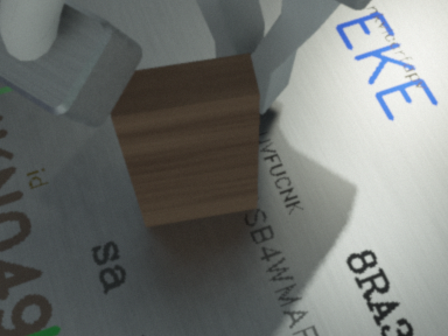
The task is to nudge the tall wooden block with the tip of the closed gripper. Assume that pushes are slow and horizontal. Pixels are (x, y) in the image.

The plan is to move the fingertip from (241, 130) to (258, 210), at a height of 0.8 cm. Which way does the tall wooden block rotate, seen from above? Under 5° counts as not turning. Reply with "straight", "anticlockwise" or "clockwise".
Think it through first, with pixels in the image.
In the image, it goes mostly down.
The center of mass is at (191, 150). Projected to the push's height, it's at (197, 190).
The push's line passes right of the center of mass.
Pushing down, right of the center of mass, turns it clockwise.
Answer: clockwise
